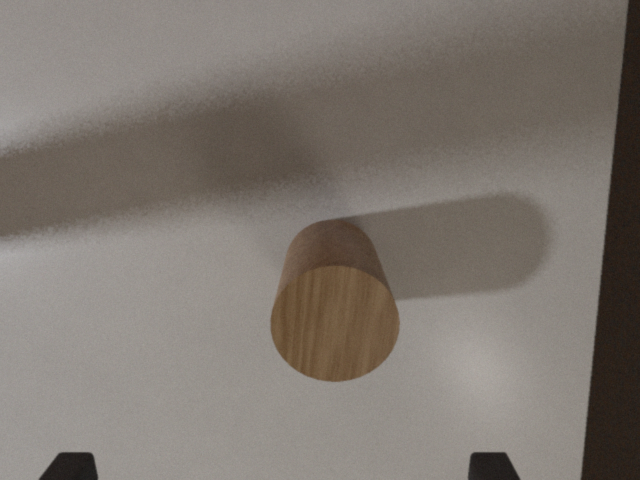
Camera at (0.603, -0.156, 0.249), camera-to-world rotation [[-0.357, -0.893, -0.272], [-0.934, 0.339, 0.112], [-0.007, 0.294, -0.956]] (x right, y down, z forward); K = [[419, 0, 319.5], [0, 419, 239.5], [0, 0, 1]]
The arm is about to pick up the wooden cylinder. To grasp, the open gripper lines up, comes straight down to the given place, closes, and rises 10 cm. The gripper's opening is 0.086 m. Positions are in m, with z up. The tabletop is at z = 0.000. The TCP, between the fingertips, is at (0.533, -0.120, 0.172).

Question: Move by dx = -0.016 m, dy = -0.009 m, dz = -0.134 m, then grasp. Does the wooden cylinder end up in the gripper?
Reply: Yes

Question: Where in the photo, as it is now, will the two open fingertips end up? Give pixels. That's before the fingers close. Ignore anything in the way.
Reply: (252, 284) and (410, 283)

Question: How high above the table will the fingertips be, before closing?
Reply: 0.038 m

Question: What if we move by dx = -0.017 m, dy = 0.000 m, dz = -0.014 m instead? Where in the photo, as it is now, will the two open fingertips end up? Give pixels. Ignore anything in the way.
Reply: (154, 468) and (466, 468)
